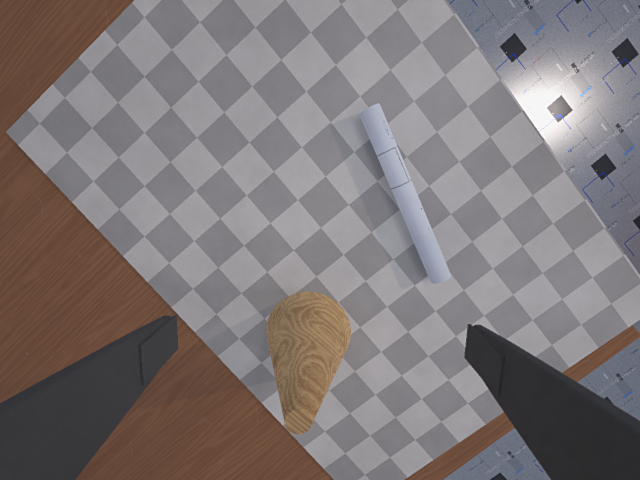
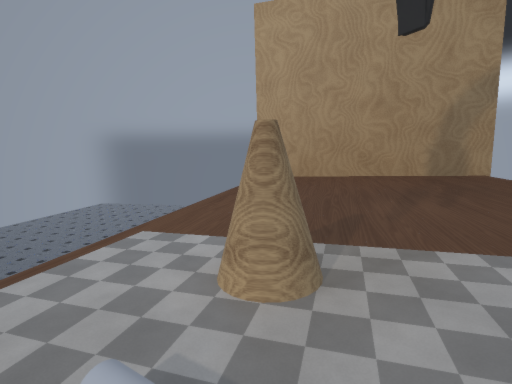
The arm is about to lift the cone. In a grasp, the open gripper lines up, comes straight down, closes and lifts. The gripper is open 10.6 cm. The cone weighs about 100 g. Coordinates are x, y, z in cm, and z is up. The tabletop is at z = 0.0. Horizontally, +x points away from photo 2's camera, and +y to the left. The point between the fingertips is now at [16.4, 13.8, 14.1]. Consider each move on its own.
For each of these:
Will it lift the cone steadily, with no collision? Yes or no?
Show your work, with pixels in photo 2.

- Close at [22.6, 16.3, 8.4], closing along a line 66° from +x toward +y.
Open fingertips: [198, 153] and [353, 148]
Their height above the table: 8.4 cm
Way in: clear.
The fingers overlap it by 1.9 cm from their tips.
Width at the pads: 2.4 cm
Once gripped, the pads press on it about 15° from head-on.
Weight: about 100 g
Center of mass: [268, 230], 0.0 cm horizontally from the middle of where it's gripped
The pads can hold that.
Answer: Yes

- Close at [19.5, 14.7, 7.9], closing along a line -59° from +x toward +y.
Open fingertips: [206, 165] and [364, 156]
Their height above the table: 7.9 cm
Way in: clear.
Between the pads: nothing. They close 1.5 cm to the side of it.
Answer: No

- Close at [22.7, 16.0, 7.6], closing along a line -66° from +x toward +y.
Open fingertips: [191, 168] and [337, 161]
Their height above the table: 7.6 cm
Way in: clear.
The fingers overlap it by 2.8 cm from their tips.
Width at the pads: 2.9 cm
Once gripped, the pads press on it about 15° from head-on.
Weight: about 100 g
Center of mass: [268, 230], 0.0 cm horizontally from the middle of where it's gripped
The pads can hold that.
Answer: Yes
